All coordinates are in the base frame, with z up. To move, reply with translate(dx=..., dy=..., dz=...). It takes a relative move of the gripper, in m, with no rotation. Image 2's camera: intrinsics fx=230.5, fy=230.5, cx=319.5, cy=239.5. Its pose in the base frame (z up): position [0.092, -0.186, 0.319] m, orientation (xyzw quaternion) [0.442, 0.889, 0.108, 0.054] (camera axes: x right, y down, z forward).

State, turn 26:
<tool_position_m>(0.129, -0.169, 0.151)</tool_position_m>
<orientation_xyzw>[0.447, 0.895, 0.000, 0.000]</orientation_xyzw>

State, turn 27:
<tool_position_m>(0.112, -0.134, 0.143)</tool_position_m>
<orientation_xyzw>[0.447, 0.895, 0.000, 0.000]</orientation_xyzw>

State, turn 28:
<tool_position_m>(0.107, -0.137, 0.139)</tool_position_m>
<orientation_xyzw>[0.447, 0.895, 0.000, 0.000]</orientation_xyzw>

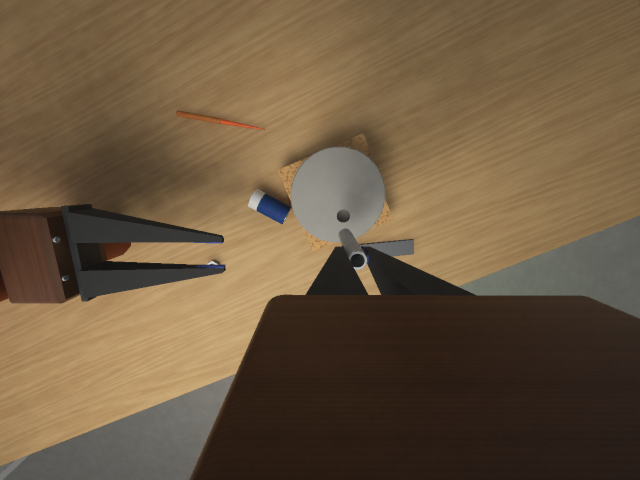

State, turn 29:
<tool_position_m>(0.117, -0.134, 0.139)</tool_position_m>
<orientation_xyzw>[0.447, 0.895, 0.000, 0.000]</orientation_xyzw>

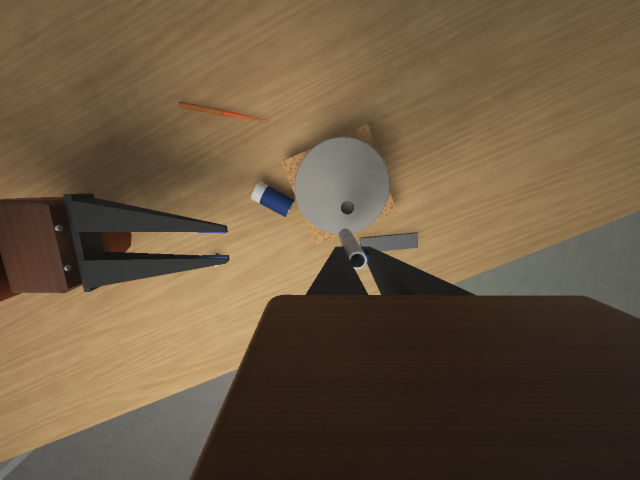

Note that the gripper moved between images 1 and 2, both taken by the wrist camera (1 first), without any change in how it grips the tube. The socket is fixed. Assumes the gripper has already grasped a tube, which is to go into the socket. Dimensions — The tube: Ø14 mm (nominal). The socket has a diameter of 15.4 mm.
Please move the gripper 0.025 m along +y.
translate(dx=0.000, dy=0.025, dz=0.000)
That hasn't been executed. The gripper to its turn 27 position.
translate(dx=-0.005, dy=0.000, dz=0.004)
